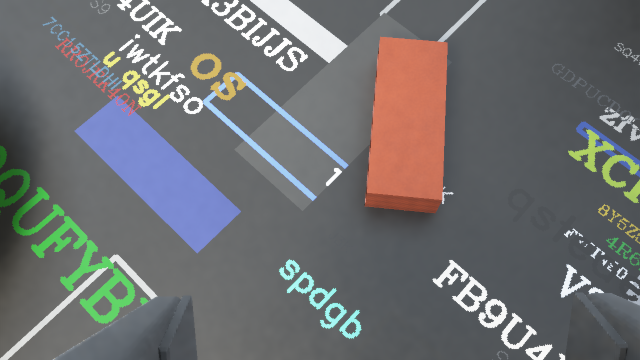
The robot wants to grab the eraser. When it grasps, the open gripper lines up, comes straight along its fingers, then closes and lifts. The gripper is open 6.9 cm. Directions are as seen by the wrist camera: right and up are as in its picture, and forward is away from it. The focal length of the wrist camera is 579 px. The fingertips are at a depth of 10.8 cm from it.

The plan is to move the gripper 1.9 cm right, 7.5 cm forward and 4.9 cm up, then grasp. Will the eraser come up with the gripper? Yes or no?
Yes

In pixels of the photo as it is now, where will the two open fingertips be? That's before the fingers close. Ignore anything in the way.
(305, 118) and (524, 115)

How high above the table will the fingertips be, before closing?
1.5 cm
